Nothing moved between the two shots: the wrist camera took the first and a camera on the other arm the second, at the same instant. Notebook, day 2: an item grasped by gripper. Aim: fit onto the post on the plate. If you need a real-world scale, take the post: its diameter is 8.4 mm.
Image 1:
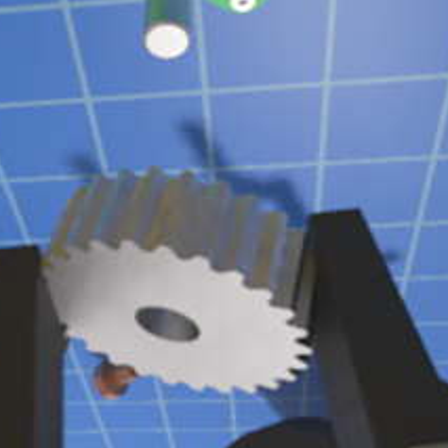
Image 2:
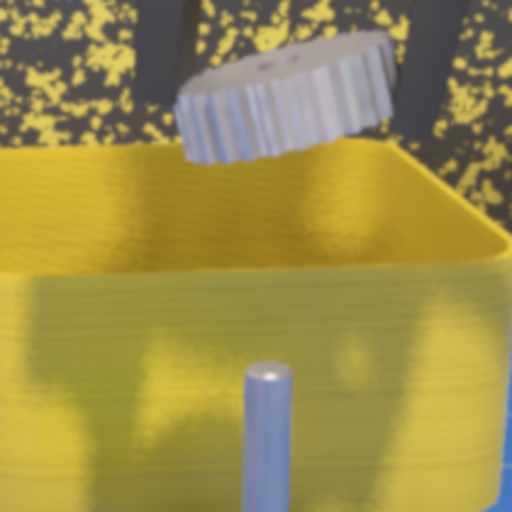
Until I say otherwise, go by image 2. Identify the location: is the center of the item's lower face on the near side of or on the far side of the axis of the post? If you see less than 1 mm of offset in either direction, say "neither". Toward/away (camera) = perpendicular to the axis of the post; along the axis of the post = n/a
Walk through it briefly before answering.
Image 2: leading end at (294, 129), post at (269, 367)
Image 1: leading end at (188, 253), post at (166, 41)
Let g be the gap along the axis, d the offset away from image 2's camera, and s the offset to the right in image 2
s ≈ 2.9 mm
In image 2 it looks 39.5 mm out along the axis: 0.94 g + 0.33 d = 39.5
In image 1 it looks 29.2 mm out along the axis: 0.63 g - 0.76 d - 0.14 s = 29.2
Solving: g = 43.1 mm, d = -3.2 mm
So: Near side
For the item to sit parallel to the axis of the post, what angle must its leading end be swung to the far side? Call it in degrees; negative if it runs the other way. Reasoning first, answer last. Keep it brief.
If it were straight, the item would be seen about 79° from end-on
It's seen about 80° from end-on
Its tail end leans 80 - 79 = 1° to the far side, so its leading end points to the near side
So: +1
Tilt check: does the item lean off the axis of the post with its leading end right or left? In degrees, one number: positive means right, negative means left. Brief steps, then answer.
Leading end at (294, 129)
10 mm back along its center line: (280, 70)
If it were straight, that would be at (296, 68)
The difference has a component of 15.7 px left
At about 6.24 px/mm, that's 15.7 / 6.24 = 2.5 mm
Its tail end leans asin(2.5 / 10) = 14° that way, so its leading end points right
So: +14
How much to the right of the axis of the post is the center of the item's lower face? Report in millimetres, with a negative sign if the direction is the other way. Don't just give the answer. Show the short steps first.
Leading end at (294, 129), post at (269, 367)
Gap along the axis ≈ 43.0 mm
Pushed straight on, it lands at (285, 374)
Its miss has a component of 17.0 px right
Scale that way ≈ 5.81 px/mm
Offset = 17.0 / 5.81 = 2.9 mm
So: +2.9
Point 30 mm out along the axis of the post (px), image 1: (164, 170)
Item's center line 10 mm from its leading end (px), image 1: (169, 316)
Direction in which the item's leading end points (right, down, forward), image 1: [0.28, -0.73, 0.63]
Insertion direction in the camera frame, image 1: [0.04, -0.73, 0.68]
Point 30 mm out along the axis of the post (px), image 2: (274, 201)
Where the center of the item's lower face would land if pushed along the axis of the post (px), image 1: (186, 53)
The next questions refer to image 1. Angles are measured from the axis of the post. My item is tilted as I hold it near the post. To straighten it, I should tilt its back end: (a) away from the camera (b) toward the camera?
b
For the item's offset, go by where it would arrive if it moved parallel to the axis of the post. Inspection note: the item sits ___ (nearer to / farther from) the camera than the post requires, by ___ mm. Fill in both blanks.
Farther from, 2.7 mm
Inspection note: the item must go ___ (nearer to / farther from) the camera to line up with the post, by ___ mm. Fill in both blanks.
Nearer to, 2.7 mm
